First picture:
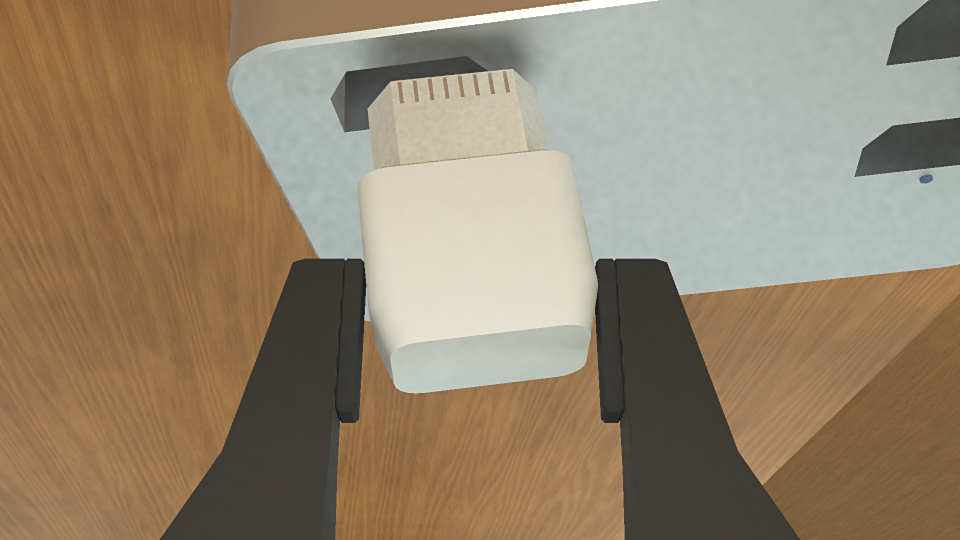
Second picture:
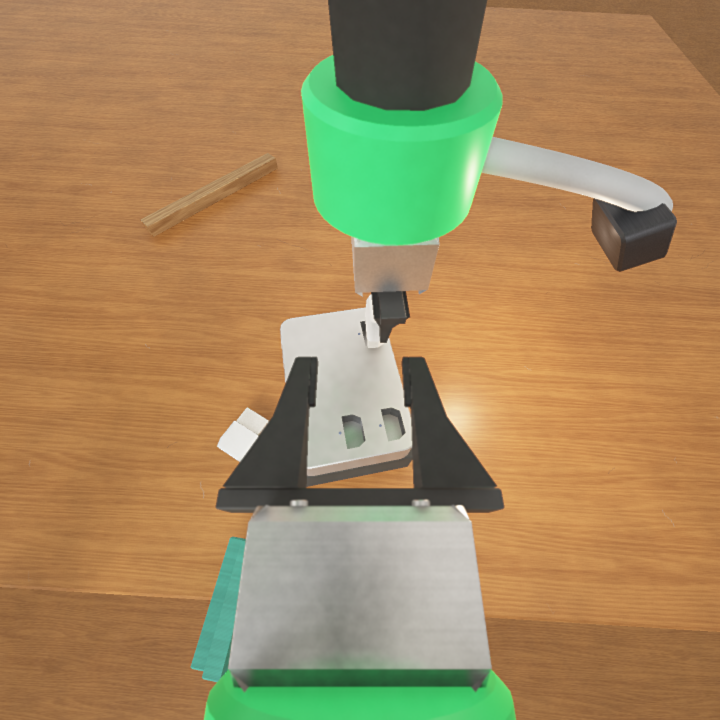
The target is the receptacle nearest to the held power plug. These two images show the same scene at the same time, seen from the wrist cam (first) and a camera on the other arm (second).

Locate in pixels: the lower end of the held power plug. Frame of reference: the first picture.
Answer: (452, 104)

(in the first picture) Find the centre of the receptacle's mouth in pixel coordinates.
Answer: (415, 94)

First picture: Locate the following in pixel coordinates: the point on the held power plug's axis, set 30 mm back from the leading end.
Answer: (482, 300)

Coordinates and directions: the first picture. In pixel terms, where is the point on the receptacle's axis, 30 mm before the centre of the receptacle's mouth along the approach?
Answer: (420, 287)

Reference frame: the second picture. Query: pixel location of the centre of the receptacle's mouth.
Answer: (370, 332)

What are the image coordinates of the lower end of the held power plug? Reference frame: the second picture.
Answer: (375, 334)

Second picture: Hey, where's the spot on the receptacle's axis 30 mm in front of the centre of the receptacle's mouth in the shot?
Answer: (372, 309)

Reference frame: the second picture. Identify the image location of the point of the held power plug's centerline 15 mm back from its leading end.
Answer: (376, 325)

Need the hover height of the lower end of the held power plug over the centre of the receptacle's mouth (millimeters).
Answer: 4.0 mm

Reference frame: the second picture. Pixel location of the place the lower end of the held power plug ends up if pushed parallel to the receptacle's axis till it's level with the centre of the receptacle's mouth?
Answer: (374, 337)

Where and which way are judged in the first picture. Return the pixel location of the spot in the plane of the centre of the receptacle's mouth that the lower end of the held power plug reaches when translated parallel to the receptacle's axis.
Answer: (451, 80)

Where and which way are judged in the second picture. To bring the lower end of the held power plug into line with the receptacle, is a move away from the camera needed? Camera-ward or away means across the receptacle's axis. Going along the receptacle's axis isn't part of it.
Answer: Yes

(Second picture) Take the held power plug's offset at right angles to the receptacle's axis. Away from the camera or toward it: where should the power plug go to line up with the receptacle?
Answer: Away from it

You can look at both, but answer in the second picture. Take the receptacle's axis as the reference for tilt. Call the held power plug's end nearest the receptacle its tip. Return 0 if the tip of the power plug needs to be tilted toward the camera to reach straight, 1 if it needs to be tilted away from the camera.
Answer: 0

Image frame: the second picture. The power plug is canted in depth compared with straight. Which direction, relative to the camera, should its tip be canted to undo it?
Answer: Toward the camera

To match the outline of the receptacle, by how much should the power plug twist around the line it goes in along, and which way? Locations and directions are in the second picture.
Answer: Anticlockwise, 8°.

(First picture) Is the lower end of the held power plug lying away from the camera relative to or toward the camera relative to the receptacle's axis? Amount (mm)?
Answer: Toward, 2.7 mm

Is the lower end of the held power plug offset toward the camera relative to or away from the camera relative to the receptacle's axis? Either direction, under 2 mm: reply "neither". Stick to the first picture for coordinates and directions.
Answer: Toward

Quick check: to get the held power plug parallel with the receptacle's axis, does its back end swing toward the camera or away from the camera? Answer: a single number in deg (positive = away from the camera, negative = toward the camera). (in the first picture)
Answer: 1
